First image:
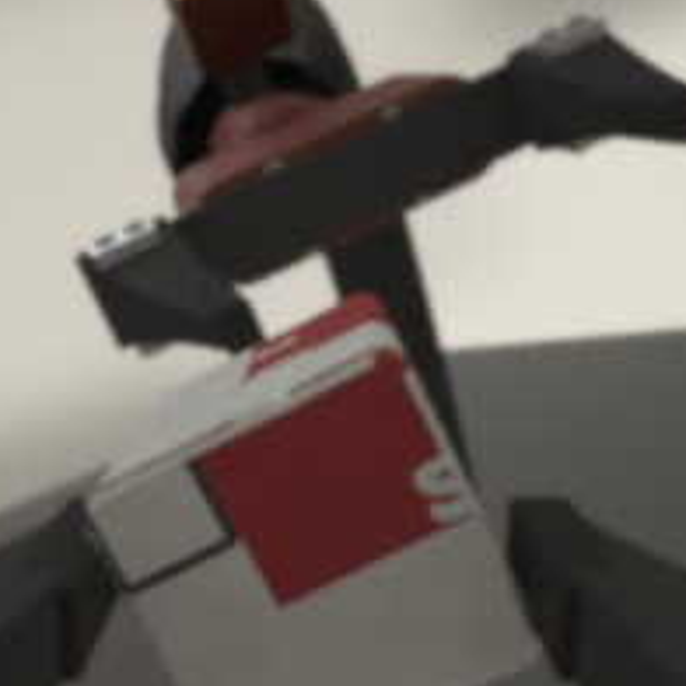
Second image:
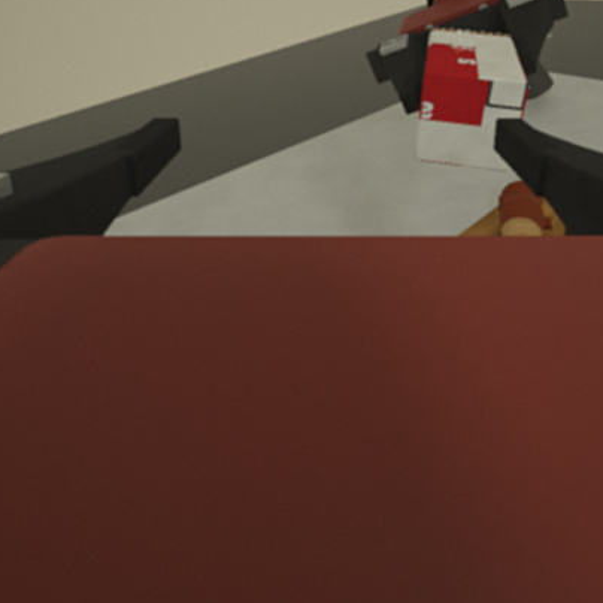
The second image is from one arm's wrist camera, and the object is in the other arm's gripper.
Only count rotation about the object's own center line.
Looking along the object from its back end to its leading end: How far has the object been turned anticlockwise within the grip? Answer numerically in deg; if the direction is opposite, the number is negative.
27
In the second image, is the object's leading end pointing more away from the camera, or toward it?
toward
